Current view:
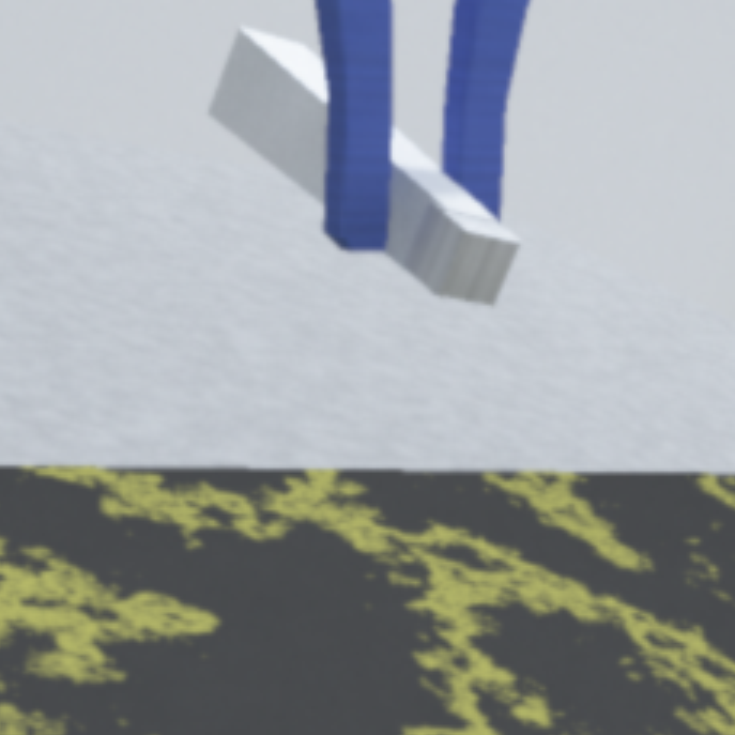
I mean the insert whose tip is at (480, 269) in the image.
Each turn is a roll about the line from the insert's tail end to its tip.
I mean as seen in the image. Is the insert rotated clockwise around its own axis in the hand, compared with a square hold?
Yes
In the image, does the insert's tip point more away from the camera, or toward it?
Toward
